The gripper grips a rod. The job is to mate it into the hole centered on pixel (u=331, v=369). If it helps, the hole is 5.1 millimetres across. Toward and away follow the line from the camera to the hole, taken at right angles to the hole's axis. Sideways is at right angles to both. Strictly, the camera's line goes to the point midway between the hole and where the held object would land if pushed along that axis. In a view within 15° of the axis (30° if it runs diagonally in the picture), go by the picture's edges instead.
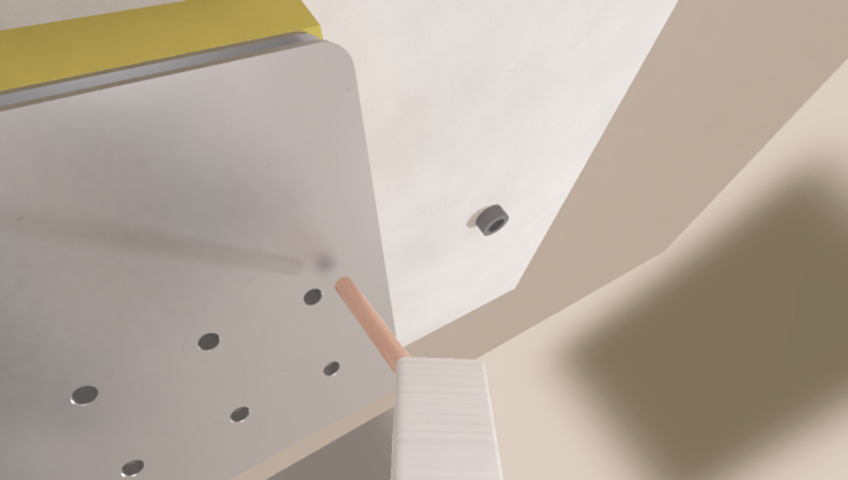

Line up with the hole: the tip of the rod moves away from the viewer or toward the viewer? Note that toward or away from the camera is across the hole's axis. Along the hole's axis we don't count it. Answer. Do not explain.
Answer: Away
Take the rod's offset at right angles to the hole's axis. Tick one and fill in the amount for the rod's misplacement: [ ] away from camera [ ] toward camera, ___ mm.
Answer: Toward camera, 28 mm
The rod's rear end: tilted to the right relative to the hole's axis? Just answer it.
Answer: No
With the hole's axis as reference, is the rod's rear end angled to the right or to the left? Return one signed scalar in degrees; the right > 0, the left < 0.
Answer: -2.8
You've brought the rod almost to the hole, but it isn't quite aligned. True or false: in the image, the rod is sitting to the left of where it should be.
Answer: False
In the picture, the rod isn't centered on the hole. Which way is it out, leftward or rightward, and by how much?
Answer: Rightward, 16 mm
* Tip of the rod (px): [343, 284]
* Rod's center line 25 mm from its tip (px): [386, 343]
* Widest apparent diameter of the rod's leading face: 19 px
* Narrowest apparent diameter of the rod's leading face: 14 px
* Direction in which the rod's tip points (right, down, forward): [-0.50, -0.47, 0.73]
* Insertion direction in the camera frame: [-0.54, -0.43, 0.73]
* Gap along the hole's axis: 5 mm
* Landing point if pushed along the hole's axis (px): [334, 274]
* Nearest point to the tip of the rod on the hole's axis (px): [339, 380]
